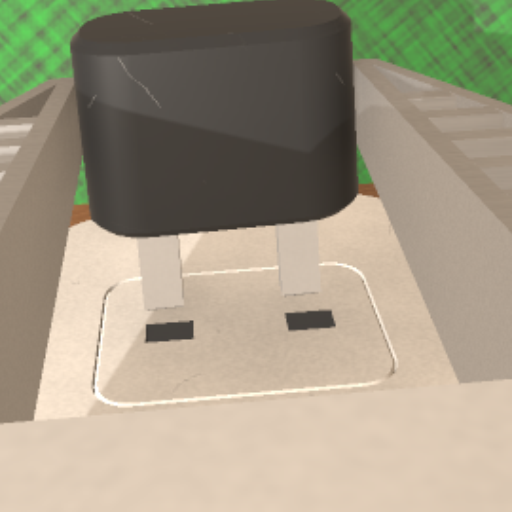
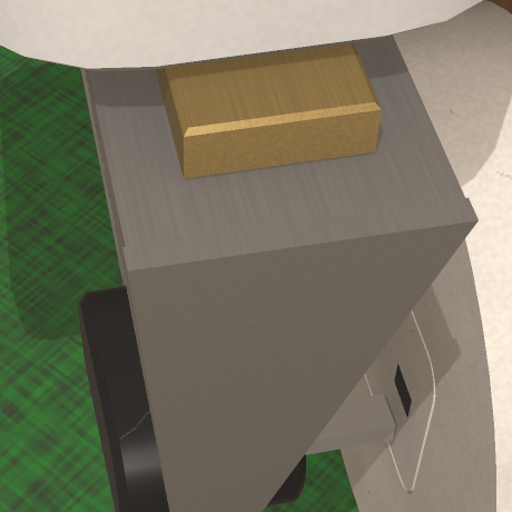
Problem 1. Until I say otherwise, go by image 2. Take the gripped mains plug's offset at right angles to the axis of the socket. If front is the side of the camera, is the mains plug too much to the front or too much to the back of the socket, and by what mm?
Too much to the back, 4.3 mm.
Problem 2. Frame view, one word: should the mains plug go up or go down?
up
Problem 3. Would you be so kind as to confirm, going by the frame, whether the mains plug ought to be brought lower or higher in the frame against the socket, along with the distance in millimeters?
Higher, 3.9 mm
